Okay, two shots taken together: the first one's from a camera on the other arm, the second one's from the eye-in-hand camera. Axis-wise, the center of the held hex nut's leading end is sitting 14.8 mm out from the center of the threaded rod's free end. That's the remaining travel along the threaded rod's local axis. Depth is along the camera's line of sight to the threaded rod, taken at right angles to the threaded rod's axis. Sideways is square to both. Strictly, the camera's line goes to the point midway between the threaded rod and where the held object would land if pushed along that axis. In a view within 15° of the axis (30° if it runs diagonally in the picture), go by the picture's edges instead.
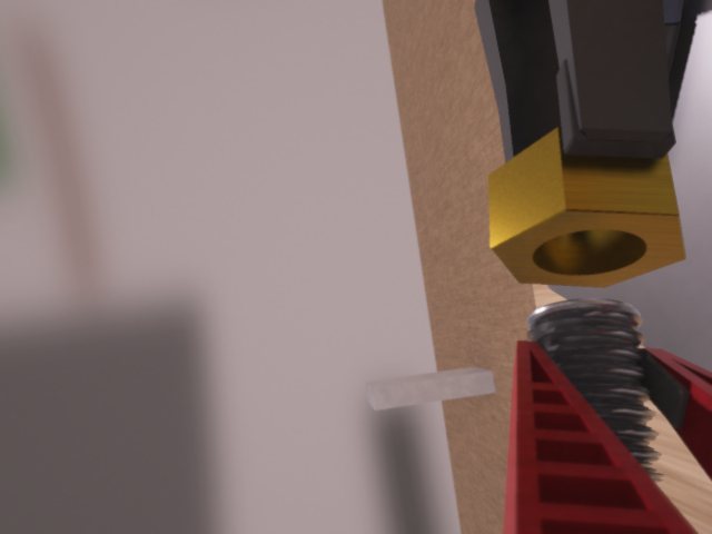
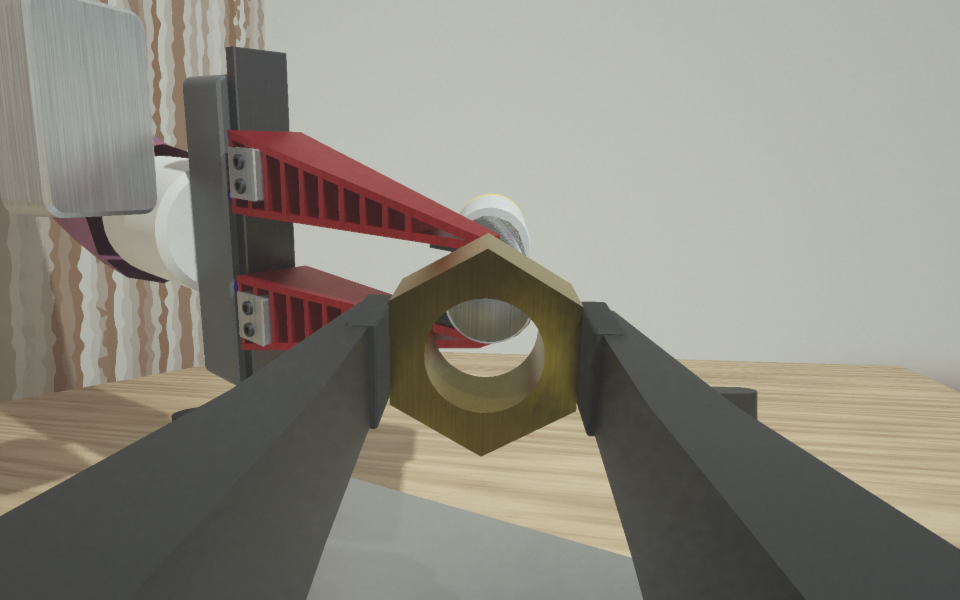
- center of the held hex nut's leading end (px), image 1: (587, 254)
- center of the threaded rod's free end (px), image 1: (581, 316)
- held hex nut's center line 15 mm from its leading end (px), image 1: (581, 198)
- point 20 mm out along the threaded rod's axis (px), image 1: (573, 235)
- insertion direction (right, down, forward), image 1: [-0.07, 0.91, -0.41]
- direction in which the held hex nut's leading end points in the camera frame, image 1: [-0.07, 0.91, -0.41]
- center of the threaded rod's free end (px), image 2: (489, 301)
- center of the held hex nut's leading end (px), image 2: (485, 327)
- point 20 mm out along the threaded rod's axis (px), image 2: (489, 323)
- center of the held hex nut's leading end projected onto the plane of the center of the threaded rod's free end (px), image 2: (486, 310)
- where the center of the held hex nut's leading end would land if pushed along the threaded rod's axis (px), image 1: (594, 315)
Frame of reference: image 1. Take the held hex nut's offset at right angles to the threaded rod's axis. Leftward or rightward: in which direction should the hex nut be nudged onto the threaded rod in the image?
Leftward
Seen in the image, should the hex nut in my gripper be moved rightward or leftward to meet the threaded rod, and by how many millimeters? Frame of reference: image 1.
Leftward, 2.7 mm
